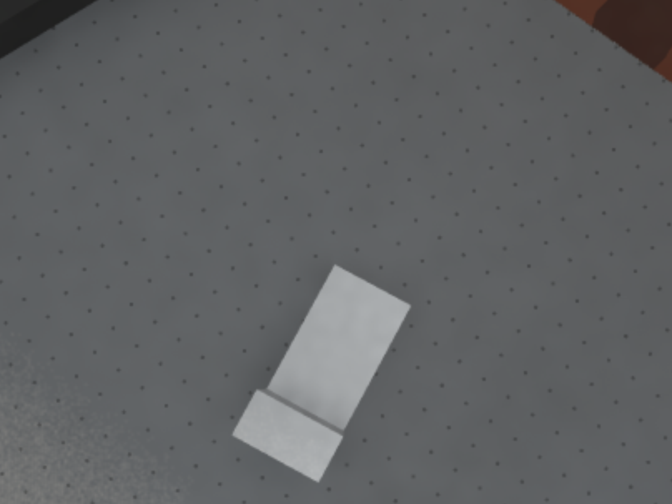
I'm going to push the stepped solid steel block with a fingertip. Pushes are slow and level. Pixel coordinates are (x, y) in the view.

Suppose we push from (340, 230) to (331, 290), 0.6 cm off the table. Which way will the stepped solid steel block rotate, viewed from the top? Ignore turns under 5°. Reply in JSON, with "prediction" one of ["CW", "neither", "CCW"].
{"prediction": "neither"}
